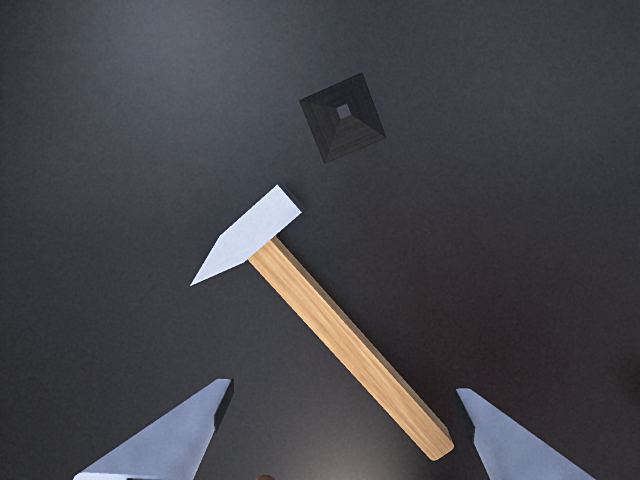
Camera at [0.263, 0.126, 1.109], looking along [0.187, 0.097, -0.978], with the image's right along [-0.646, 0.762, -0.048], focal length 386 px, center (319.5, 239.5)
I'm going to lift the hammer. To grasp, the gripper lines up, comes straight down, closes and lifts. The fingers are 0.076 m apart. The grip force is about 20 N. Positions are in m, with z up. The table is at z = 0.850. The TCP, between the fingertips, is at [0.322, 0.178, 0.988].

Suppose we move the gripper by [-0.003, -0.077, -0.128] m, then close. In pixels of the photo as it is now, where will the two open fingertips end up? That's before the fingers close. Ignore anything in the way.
[195, 199] and [311, 201]

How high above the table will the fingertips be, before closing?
0.009 m

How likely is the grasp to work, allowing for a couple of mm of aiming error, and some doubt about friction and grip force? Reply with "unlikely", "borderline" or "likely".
borderline

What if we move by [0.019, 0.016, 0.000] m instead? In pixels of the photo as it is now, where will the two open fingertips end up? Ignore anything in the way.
[238, 446] and [448, 456]

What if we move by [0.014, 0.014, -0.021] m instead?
[254, 399] and [438, 407]
